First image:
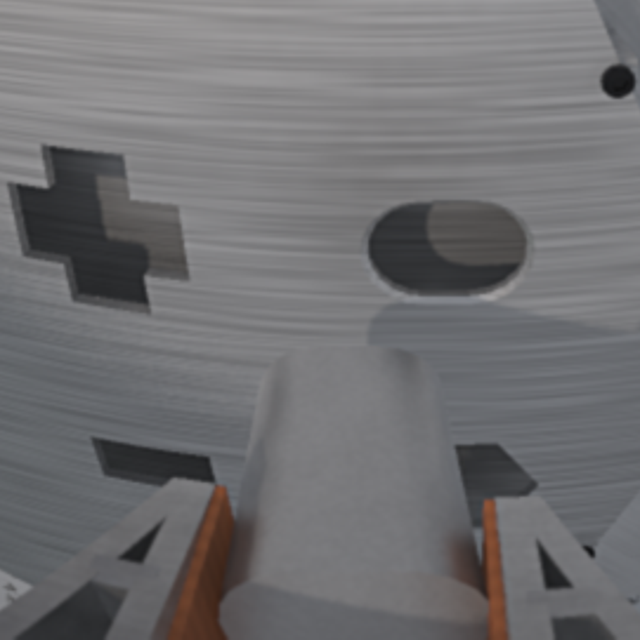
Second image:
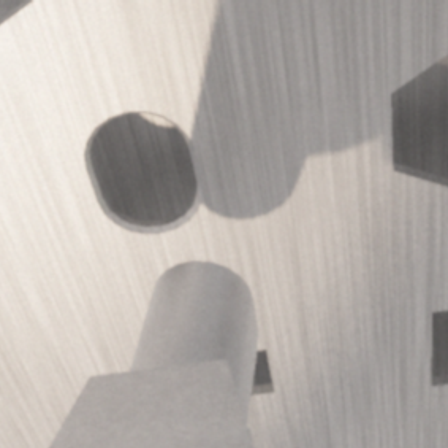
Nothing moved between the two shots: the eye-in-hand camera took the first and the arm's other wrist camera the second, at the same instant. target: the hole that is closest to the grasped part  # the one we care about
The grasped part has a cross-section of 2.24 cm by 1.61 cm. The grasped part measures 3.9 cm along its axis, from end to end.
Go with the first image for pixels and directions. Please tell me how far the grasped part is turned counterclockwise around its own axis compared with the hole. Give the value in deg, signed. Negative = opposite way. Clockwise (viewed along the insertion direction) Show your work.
Across its tip, its midline runs from [261, 396] to [442, 394]
Matched to the hole, that would run from [261, 397] to [442, 393]
So it's rolled about 1° clockwise
Answer: -1
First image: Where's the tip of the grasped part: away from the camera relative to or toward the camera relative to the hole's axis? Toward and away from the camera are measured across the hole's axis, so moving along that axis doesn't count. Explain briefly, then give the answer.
The first image: tip at [351, 397], hole at [447, 254]
The second image: tip at [206, 317], hole at [144, 176]
Let g be the gap along the axis, d the offset away from the first image's camera, and s the offset to the right in the first image
s ≈ -11.4 mm
In the first image it looks 19.1 mm out along the axis: 0.53 g + 0.84 d + 0.08 s = 19.1
In the second image it looks 21.0 mm out along the axis: 0.59 g - 0.16 d - 0.79 s = 21.0
Solving: g = 22.9 mm, d = 9.4 mm
Answer: away
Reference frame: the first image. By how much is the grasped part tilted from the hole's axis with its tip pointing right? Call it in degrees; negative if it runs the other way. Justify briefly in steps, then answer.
Tip at [351, 397]
30 mm back along its center line: [354, 561]
If it were straight, that would be at [325, 583]
The difference has a component of 28.8 px right
At about 11.03 px/mm, that's 28.8 / 11.03 = 2.6 mm
Its rear end leans asin(2.6 / 30) = 5° that way, so its tip points left
Answer: -5
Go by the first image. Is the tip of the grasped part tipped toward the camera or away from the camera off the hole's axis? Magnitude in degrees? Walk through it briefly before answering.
If it were straight, the grasped part would be seen about 43° from end-on
It's seen about 35° from end-on
Its rear end leans 43 - 35 = 8° toward the camera, so its tip points away from the camera
Answer: away, 8°
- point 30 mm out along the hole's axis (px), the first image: [451, 387]
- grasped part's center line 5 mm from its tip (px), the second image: [201, 338]
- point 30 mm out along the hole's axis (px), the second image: [136, 301]
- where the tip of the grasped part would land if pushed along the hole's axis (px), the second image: [205, 225]
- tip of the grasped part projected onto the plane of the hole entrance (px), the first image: [365, 298]
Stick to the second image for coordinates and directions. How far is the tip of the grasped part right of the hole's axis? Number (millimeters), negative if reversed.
10.7
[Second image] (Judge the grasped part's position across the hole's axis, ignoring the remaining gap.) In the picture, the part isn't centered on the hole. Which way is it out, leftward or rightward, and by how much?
Rightward, 10.7 mm
